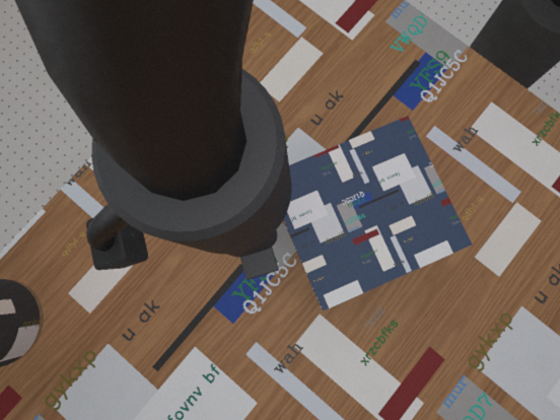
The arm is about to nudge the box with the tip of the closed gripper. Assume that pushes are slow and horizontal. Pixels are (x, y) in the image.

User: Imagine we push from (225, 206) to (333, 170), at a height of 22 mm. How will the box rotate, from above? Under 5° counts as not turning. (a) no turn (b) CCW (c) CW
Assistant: c
